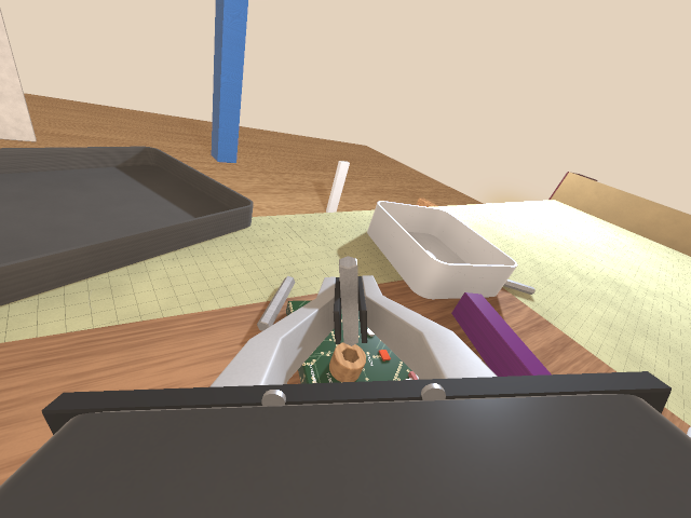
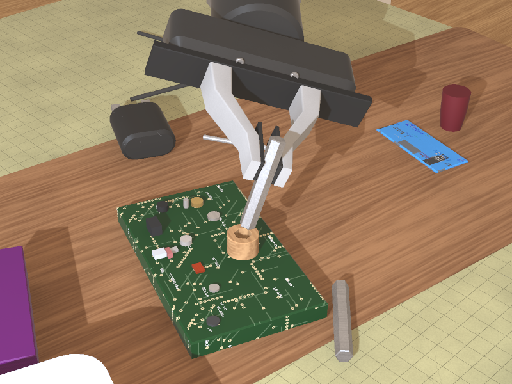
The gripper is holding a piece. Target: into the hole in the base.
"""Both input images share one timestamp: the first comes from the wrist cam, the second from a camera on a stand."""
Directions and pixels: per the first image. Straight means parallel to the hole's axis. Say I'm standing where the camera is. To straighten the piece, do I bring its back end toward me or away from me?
Away

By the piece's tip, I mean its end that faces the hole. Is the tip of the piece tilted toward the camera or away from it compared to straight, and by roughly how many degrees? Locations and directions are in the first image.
Away from the camera, 11.8°

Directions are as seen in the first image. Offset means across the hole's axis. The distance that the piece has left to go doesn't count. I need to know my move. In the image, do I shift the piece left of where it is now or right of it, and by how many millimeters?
Right of it, 2.9 mm

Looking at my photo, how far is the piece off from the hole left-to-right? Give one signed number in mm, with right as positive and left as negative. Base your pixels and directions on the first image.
-2.9 mm

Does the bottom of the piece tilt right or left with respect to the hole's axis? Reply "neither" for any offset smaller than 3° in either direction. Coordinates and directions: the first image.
right

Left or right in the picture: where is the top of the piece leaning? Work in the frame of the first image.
Left

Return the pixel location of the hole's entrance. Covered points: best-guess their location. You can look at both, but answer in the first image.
(350, 354)

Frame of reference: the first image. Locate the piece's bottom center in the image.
(351, 339)

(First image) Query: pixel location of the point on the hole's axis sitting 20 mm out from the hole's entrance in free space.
(361, 329)

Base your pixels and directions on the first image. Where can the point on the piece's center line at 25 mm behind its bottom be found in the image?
(349, 308)

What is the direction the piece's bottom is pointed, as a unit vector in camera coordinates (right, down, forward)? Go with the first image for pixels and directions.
[0.04, 0.79, 0.61]

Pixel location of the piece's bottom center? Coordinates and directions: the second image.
(246, 226)

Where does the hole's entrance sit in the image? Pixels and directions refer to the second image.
(242, 233)

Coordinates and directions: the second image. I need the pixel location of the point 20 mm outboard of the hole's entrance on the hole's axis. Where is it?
(243, 203)

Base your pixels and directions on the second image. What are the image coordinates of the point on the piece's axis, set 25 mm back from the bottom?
(261, 186)

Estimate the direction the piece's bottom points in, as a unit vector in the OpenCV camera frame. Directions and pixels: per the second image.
[-0.31, 0.85, 0.42]

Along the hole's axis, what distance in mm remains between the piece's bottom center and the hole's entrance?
7.6 mm

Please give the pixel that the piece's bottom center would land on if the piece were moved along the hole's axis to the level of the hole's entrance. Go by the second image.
(246, 237)

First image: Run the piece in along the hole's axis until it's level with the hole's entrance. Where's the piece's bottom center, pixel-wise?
(347, 348)
